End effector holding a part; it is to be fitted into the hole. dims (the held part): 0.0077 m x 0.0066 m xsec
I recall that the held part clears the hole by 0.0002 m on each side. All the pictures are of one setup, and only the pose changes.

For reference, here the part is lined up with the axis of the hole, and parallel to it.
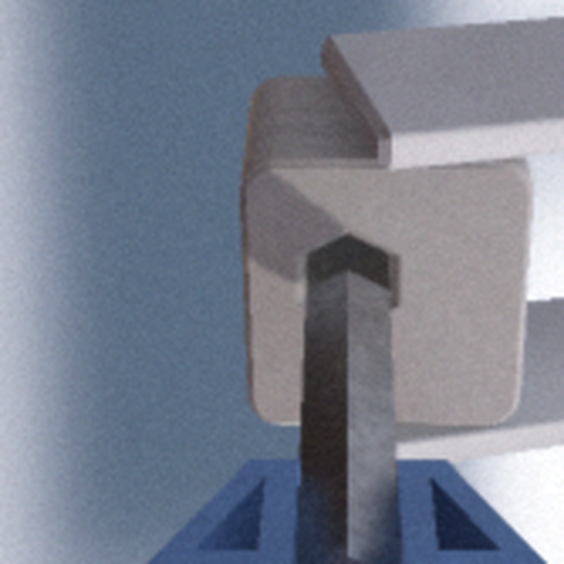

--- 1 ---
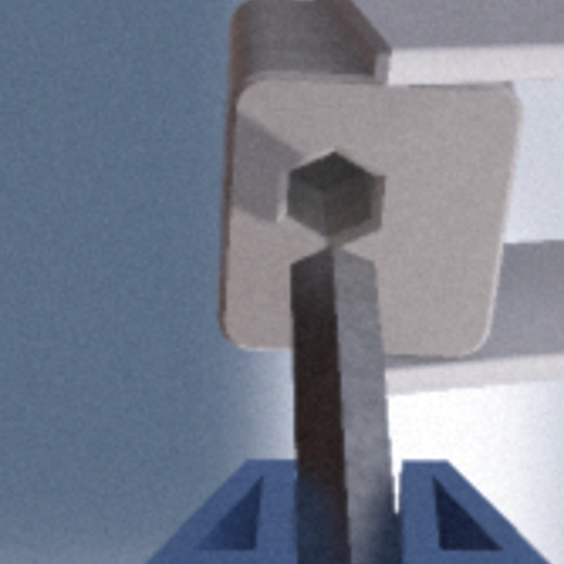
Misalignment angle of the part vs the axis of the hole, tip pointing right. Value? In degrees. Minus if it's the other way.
2
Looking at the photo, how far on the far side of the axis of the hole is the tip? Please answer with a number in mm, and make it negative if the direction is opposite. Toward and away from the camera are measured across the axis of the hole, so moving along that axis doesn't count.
3.1
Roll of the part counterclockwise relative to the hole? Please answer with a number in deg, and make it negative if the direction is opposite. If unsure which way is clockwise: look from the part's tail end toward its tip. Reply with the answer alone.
5

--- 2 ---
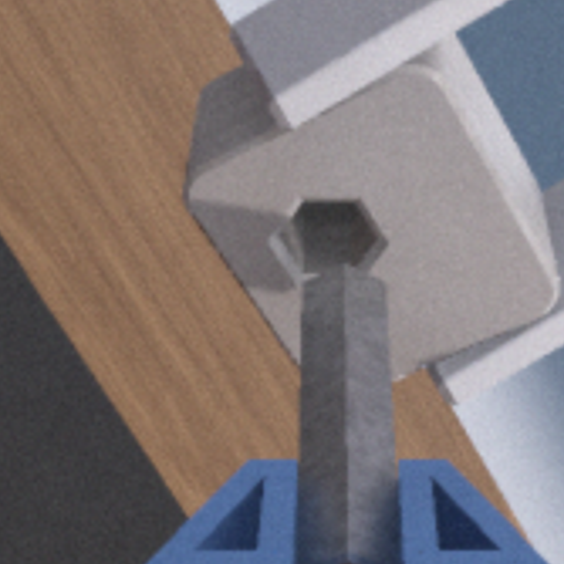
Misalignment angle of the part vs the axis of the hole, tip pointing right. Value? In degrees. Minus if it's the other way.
0
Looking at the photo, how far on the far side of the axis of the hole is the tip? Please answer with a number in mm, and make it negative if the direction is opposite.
2.2

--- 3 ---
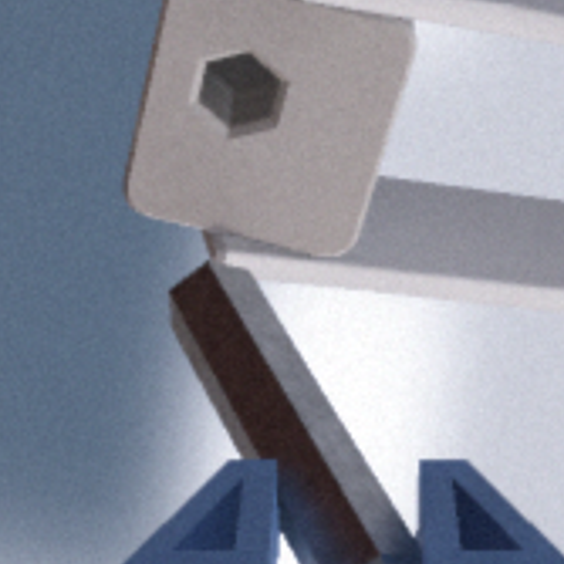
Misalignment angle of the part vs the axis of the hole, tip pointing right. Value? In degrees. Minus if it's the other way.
-24
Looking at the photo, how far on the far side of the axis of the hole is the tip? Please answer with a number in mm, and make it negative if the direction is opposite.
2.9
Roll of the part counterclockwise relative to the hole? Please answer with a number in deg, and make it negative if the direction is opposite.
17

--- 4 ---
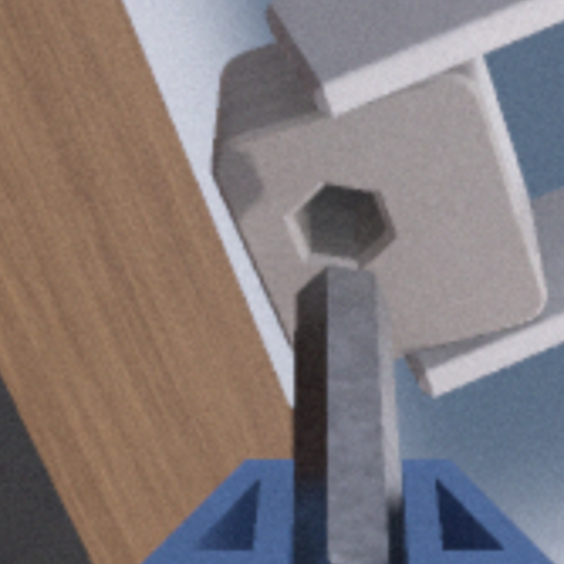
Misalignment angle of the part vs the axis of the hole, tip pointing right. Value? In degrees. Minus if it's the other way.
0
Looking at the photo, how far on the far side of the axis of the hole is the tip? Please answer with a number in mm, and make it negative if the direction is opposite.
-0.1
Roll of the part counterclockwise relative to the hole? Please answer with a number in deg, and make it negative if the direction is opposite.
0

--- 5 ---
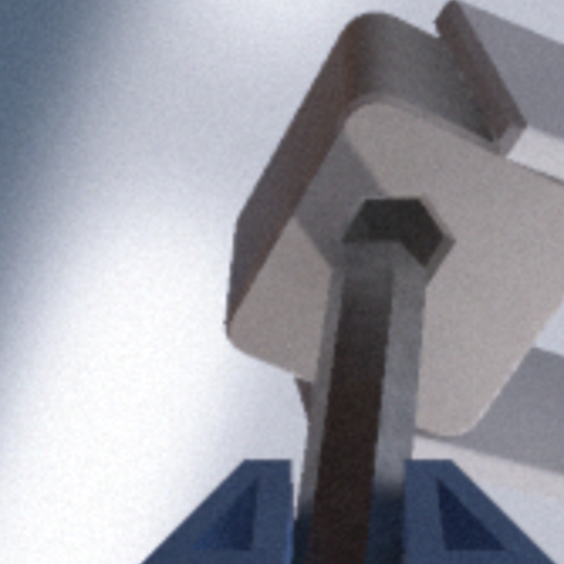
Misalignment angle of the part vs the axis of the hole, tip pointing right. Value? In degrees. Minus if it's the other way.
6
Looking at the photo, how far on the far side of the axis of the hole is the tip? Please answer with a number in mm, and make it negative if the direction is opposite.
2.1
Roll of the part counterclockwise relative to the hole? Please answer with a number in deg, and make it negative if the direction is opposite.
5

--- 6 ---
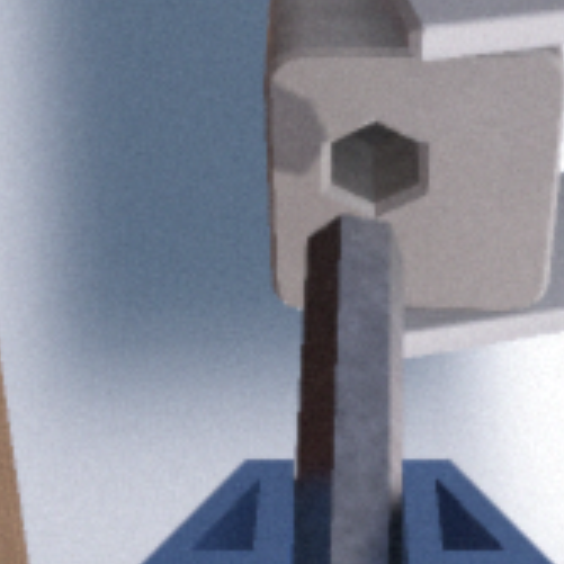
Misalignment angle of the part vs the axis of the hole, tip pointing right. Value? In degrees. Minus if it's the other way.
1
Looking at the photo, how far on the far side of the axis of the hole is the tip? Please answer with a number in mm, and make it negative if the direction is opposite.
1.6
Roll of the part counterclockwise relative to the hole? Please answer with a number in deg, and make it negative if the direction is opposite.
15
